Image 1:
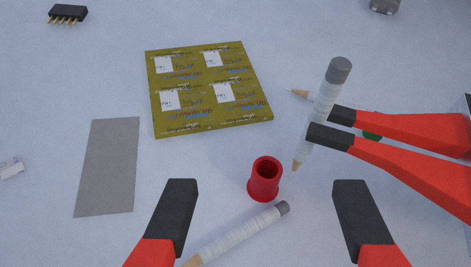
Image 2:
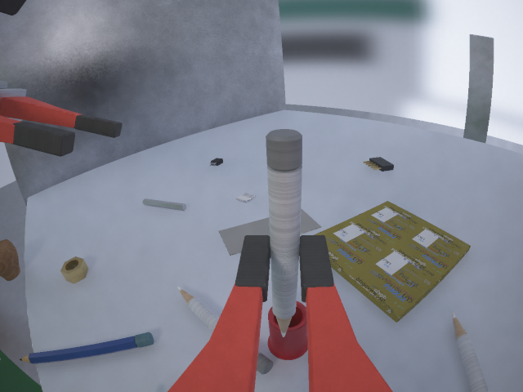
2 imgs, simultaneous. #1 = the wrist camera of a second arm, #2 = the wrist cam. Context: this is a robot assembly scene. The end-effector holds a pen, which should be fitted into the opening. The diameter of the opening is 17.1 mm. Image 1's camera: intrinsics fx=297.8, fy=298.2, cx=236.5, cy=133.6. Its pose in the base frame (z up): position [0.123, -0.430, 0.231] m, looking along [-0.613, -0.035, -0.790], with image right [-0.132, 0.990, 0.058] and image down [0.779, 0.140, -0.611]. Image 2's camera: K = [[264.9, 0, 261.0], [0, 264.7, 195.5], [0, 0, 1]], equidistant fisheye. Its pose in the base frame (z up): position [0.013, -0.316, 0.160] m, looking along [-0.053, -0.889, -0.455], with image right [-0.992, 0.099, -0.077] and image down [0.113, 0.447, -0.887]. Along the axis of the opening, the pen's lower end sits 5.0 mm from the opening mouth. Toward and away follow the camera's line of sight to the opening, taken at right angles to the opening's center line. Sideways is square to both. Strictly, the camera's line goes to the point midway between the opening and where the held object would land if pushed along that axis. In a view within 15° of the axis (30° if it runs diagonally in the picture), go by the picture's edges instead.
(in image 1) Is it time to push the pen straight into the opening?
Not yet. Move the pen 18.7 mm to the left. Then guide it straight in.
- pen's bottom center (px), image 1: (291, 174)
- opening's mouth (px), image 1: (267, 168)
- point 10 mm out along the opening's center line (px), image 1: (269, 161)
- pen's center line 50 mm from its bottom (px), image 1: (310, 132)
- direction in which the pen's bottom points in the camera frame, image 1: [-0.09, 0.63, 0.77]
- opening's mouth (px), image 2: (288, 314)
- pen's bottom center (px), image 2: (283, 336)
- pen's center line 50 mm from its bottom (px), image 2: (284, 270)
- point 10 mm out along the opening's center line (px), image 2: (288, 304)
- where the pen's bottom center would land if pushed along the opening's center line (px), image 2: (283, 341)
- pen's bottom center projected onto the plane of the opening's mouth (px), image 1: (290, 177)
